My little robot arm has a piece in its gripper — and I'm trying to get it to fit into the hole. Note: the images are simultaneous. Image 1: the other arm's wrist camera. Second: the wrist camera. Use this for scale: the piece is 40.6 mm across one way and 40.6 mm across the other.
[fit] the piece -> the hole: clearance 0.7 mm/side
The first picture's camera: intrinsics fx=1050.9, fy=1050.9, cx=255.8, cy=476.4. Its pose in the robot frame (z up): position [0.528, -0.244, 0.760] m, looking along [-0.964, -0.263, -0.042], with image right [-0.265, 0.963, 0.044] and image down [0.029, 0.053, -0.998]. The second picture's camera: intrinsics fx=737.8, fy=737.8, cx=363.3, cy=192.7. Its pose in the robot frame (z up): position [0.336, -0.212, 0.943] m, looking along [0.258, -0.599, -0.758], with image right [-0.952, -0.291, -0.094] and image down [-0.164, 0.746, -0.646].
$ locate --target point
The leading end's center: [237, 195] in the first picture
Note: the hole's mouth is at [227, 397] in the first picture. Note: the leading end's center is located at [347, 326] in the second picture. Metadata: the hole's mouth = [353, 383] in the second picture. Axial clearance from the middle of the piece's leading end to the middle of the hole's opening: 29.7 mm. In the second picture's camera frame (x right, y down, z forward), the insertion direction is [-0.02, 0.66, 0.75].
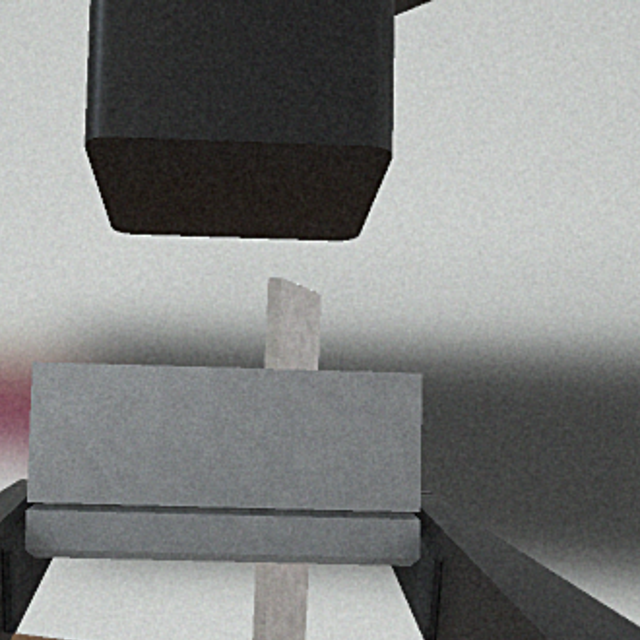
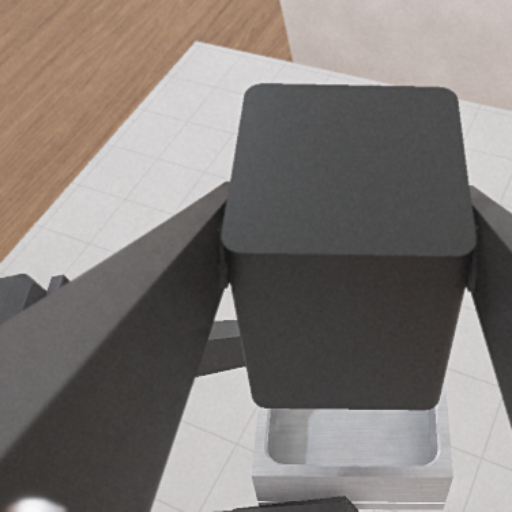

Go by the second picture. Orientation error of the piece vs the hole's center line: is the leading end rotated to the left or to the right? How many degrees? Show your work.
Leading end at [347, 326]
50 mm back along its center line: [350, 179]
If it were straight, that would be at [349, 179]
The difference has a component of 1.0 px to the right
At about 5.58 px/mm, that's 1.0 / 5.58 = 0.2 mm
Its tail end leans asin(0.2 / 50) = 0° that way
Answer: 0 degrees
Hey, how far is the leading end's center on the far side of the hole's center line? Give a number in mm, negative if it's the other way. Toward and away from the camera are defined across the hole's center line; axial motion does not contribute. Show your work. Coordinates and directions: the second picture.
The second picture: leading end at [347, 326], hole at [353, 383]
The first picture: leading end at [237, 195], hole at [227, 397]
Let g be the gap along the axis, d the offset away from the second picture's camera, and s the offset to the right in the second picture
s ≈ -1.8 mm
In the second picture it looks 12.8 mm out along the axis: 0.45 g + 0.89 d + 0.01 s = 12.8
In the first picture it looks 29.6 mm out along the axis: 0.99 g - 0.15 s = 29.6
Solving: g = 29.6 mm, d = -0.6 mm
Answer: -0.6
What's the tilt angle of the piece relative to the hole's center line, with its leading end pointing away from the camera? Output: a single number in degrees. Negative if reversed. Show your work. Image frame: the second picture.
If it were straight, the piece would be seen about 31° from end-on
It's seen about 31° from end-on
Its tail end leans 31 - 31 = 0°
Answer: 0
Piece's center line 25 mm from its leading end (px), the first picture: [241, 32]
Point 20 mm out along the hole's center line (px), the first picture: [230, 263]
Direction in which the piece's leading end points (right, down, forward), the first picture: [-0.02, 1.00, -0.08]
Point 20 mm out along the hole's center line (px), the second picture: [354, 344]
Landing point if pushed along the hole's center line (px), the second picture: [346, 386]
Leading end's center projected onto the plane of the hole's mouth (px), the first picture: [232, 395]
